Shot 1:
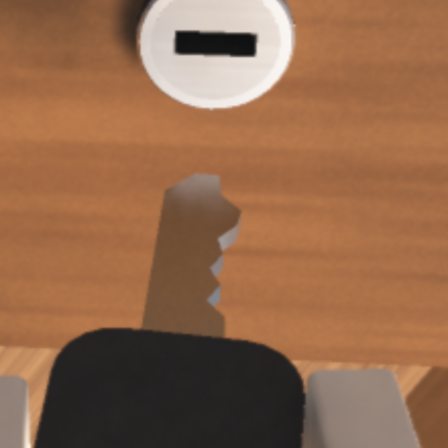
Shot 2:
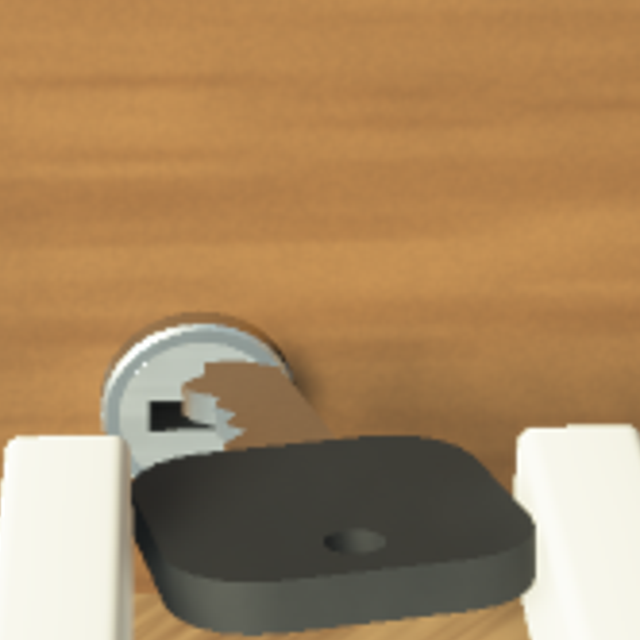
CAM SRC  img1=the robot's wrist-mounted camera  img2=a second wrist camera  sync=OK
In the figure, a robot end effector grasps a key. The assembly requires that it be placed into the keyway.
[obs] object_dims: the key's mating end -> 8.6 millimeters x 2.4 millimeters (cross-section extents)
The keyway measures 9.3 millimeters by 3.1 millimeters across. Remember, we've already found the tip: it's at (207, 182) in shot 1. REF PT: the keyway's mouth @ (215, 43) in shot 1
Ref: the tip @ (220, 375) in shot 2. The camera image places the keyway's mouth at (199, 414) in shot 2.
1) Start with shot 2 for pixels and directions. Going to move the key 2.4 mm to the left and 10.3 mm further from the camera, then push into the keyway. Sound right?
Not yet. Tilt the key's tail end 8° to the left and 9° further from the camera, pivoting on its tip. Then make that move, and push it straight in.

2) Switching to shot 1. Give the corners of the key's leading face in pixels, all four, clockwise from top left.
(195, 173), (219, 175), (218, 191), (195, 189)

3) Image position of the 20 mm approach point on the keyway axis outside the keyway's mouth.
(220, 138)

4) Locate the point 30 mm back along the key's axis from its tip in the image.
(175, 398)

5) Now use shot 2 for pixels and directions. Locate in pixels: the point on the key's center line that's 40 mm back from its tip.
(343, 551)

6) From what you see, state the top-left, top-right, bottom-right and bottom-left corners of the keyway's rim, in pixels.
(148, 400), (251, 398), (250, 428), (148, 431)

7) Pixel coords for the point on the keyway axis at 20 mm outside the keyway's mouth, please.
(219, 532)

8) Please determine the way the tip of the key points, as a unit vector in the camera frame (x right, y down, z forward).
[-0.18, -0.19, 0.96]

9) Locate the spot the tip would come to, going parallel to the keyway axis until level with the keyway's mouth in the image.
(207, 309)

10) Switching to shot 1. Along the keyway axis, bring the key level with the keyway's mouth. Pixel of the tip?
(204, 122)
